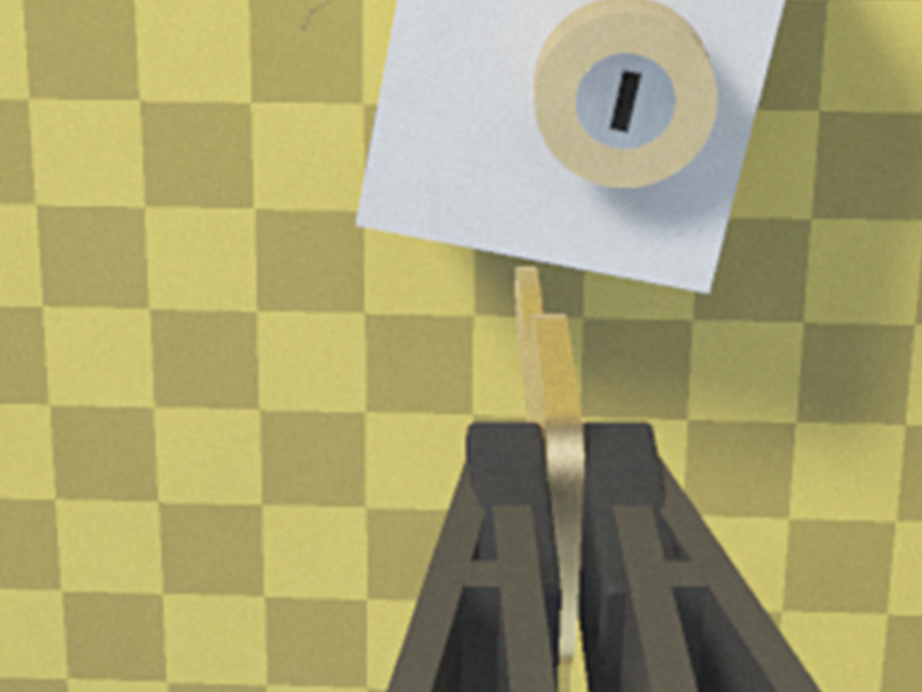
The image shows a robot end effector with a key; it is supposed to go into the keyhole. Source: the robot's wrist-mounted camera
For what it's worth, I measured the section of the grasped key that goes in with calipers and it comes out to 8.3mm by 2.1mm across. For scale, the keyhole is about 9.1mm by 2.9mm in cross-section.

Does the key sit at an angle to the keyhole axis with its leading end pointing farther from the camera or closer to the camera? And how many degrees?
7° closer
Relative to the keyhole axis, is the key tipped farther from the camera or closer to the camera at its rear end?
farther
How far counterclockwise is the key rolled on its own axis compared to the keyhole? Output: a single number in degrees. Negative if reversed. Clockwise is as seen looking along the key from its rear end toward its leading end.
10
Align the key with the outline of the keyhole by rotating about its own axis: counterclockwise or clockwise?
clockwise
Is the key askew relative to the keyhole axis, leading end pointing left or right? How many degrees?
3° left
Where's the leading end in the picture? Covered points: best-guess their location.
(525, 276)
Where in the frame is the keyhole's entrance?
(625, 101)
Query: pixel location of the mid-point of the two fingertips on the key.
(556, 496)
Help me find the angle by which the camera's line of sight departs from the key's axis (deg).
28
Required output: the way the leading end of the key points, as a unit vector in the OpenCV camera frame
[0.00, -0.47, 0.88]
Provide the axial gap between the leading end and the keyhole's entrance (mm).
68
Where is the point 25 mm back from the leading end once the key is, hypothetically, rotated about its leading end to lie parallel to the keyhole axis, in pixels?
(525, 363)
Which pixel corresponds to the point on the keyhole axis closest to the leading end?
(651, 268)
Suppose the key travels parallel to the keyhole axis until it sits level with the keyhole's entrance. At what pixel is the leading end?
(525, 108)
